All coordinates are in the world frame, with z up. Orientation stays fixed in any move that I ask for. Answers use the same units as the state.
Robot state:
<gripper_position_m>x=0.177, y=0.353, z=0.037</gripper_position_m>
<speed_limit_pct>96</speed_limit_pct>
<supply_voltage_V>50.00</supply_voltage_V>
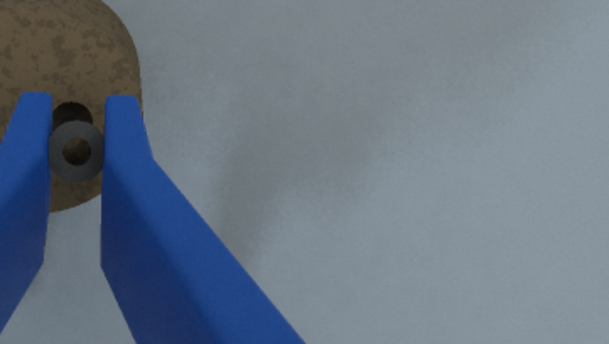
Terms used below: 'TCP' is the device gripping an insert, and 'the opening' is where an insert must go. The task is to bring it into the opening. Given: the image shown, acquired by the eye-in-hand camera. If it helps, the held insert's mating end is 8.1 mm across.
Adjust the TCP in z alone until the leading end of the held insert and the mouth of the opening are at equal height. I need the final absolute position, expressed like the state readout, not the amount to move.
x=0.177, y=0.353, z=0.031
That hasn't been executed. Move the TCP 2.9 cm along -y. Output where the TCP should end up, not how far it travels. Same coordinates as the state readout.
x=0.177, y=0.324, z=0.037
